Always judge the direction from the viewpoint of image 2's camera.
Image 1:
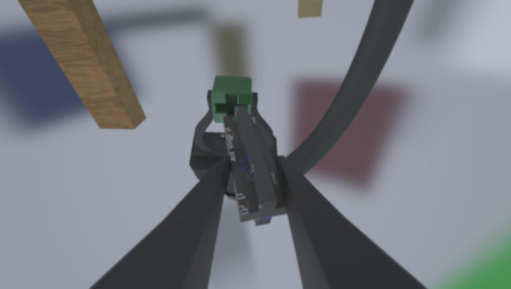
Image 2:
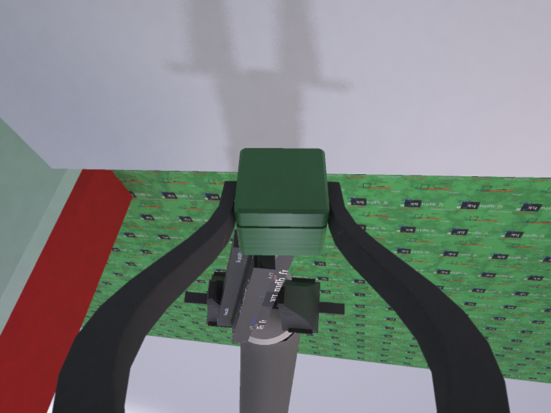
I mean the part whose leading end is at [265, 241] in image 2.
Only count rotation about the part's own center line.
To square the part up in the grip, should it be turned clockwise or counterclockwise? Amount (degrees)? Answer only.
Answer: Clockwise, 5°
